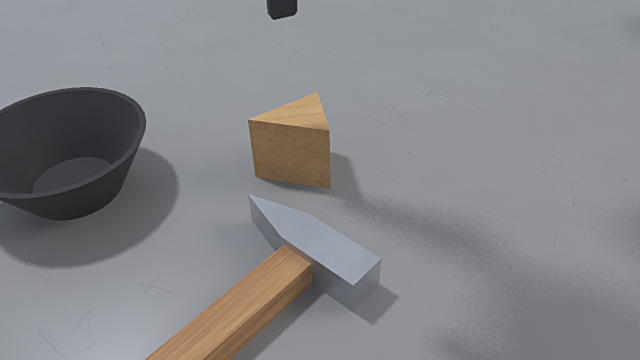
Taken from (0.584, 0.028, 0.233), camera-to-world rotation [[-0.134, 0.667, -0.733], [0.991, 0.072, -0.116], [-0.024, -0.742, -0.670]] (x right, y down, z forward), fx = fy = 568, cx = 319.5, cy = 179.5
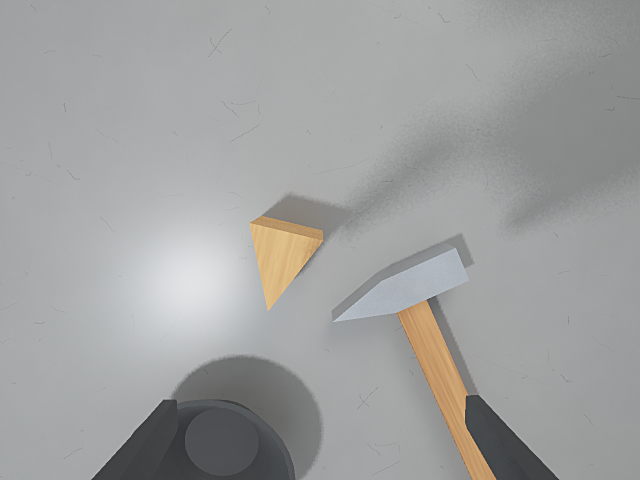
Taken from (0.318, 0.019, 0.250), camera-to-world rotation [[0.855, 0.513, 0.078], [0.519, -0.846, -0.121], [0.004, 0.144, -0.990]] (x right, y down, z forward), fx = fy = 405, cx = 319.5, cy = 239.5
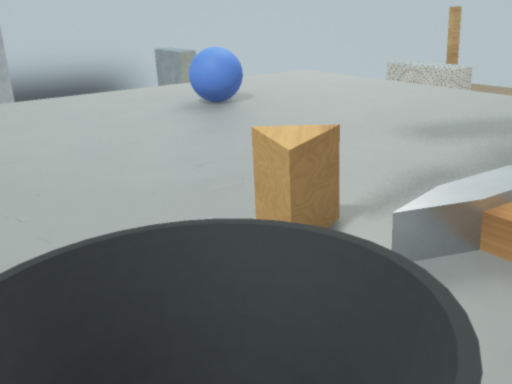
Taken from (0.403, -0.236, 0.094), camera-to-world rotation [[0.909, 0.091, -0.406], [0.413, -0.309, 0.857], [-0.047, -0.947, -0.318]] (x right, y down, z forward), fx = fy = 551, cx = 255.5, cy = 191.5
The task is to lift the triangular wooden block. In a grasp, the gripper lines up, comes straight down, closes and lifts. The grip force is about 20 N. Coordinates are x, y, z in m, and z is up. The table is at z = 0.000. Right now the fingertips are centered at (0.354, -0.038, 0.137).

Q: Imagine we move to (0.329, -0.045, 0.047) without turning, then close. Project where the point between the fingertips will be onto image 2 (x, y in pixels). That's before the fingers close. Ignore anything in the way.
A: (272, 299)

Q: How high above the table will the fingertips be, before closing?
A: 0.047 m

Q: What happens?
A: The fingers miss it, and close on air.

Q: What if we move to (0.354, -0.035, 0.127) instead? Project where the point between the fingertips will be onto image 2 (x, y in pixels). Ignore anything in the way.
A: (327, 385)

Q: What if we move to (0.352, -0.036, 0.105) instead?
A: (321, 355)
